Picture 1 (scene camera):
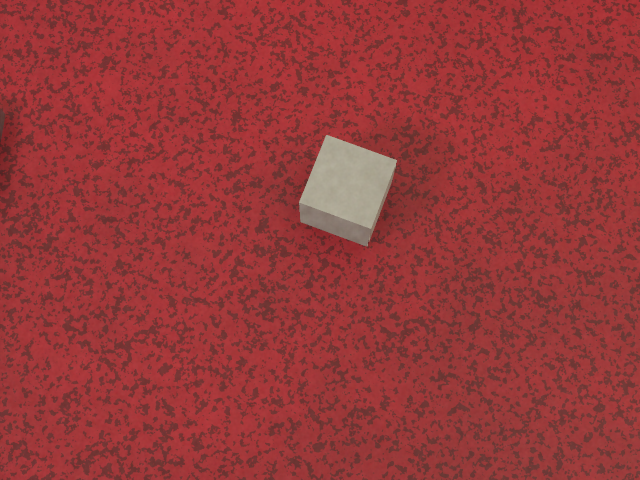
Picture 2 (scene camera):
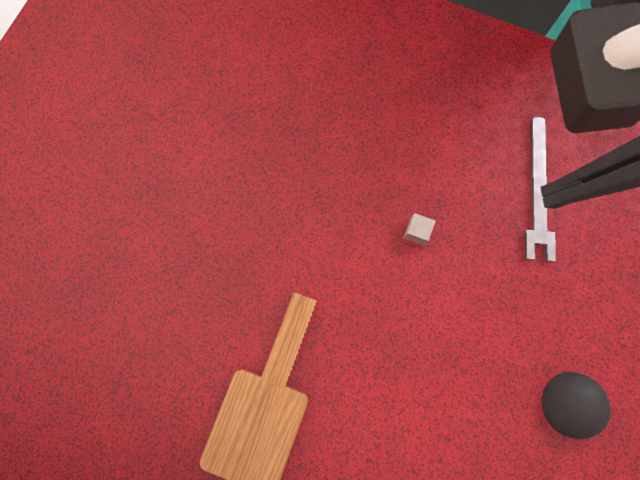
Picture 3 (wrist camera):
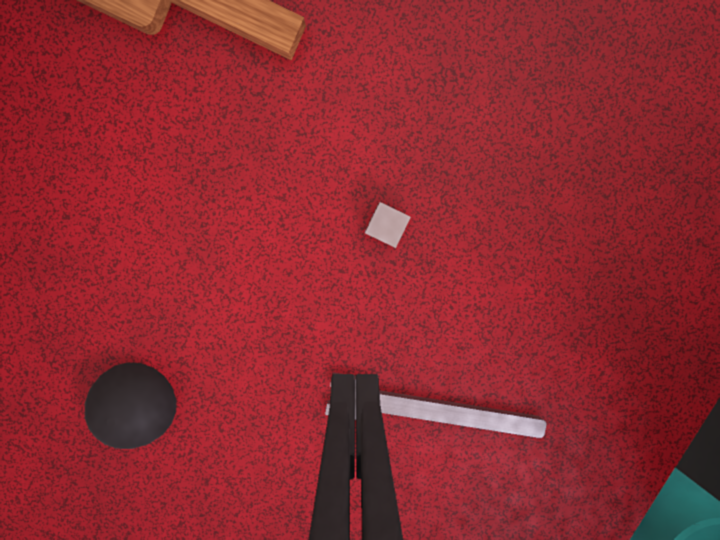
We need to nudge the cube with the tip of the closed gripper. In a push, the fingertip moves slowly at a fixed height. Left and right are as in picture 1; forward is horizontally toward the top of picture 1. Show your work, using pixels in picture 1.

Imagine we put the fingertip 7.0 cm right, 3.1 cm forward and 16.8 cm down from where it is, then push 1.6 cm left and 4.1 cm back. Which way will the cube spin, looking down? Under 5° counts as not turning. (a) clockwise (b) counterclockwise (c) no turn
Center of mass: (347, 192)
Path: (380, 47) to (334, 163)
Looking along the push, its line passes 0.7 cm right of the center of mass.
Pushing on the right turns it counterclockwise.
Answer: b
